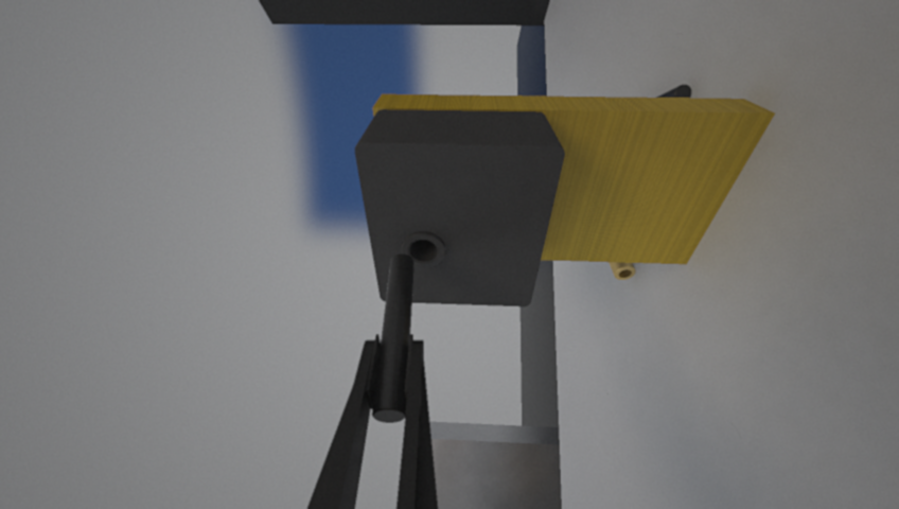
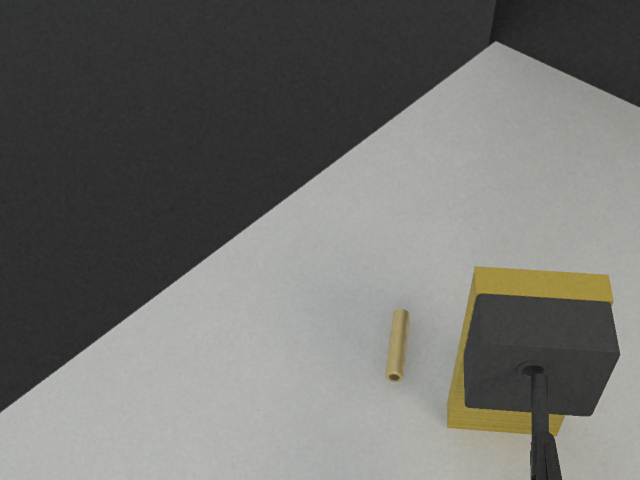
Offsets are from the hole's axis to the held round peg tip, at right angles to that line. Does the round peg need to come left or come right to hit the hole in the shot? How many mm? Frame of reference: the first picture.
Right, 10.0 mm
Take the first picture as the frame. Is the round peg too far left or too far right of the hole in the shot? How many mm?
Left, 10.0 mm
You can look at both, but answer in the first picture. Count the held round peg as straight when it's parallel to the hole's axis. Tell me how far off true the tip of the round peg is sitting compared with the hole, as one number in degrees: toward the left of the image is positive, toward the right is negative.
5°
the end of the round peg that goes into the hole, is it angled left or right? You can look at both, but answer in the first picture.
left
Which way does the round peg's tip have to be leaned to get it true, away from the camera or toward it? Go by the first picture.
Away
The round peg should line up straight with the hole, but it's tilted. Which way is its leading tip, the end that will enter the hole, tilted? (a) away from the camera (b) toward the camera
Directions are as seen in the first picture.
b
